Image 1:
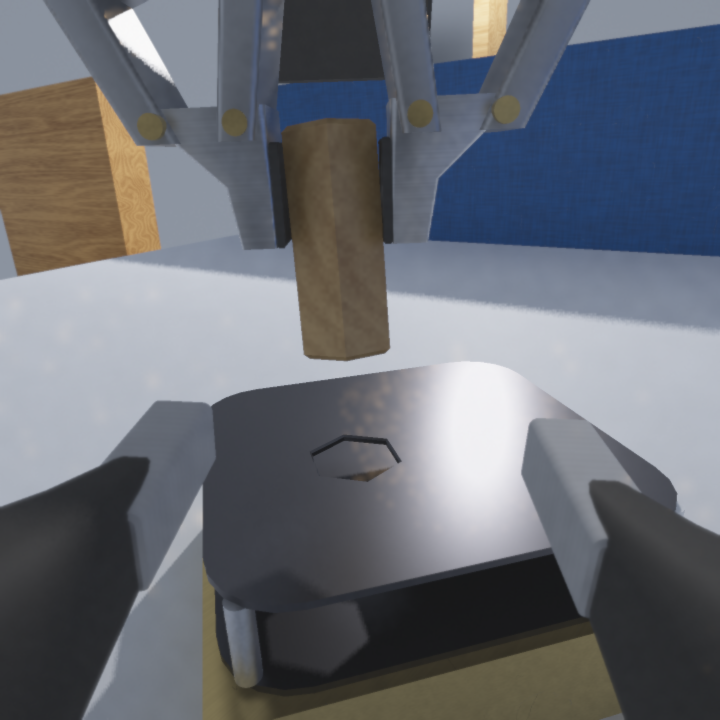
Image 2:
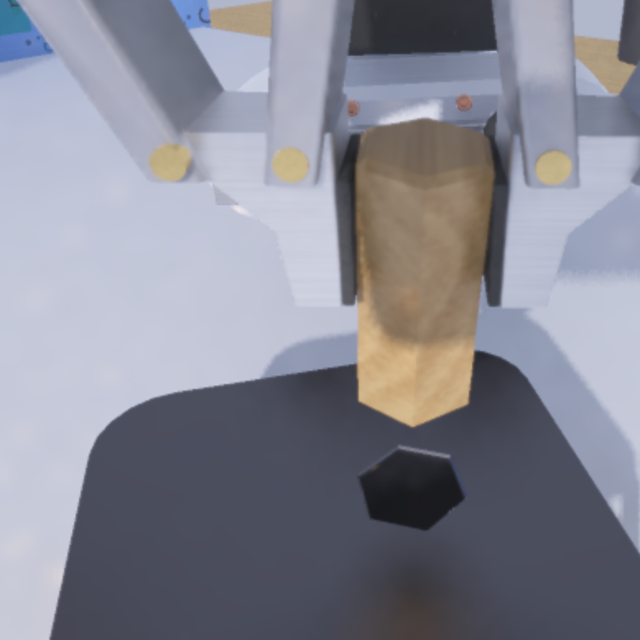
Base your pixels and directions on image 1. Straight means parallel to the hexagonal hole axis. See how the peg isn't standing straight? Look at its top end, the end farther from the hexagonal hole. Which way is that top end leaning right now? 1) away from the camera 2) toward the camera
1
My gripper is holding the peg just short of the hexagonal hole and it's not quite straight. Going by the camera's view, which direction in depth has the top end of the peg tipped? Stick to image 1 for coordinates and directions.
Away from the camera
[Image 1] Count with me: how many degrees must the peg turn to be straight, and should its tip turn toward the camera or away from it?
7 degrees, away from the camera.
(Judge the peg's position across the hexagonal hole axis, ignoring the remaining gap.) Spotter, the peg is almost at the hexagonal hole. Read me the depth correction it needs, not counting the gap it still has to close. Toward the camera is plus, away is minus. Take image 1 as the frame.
+1.3 mm
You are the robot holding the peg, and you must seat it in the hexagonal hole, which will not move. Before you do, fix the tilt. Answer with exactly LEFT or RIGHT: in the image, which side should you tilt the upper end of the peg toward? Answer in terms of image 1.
RIGHT
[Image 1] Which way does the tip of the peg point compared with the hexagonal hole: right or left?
Right
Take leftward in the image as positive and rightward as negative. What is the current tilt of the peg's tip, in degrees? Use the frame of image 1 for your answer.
-2°
